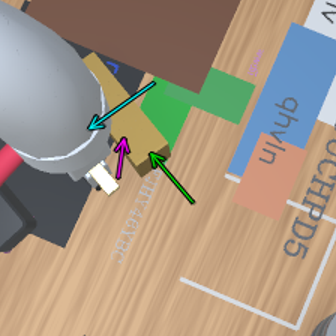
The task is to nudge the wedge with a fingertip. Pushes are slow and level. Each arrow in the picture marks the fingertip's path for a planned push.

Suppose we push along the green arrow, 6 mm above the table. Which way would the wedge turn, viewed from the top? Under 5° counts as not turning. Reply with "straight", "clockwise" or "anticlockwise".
straight
